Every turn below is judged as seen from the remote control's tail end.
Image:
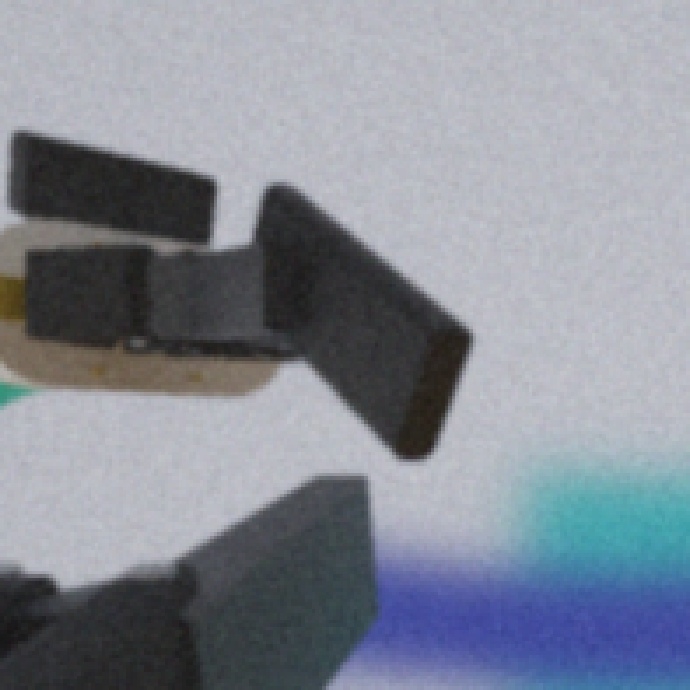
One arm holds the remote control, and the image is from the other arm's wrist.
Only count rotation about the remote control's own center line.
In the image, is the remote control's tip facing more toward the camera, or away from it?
Toward

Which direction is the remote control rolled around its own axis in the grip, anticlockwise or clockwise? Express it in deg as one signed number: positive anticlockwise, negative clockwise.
0
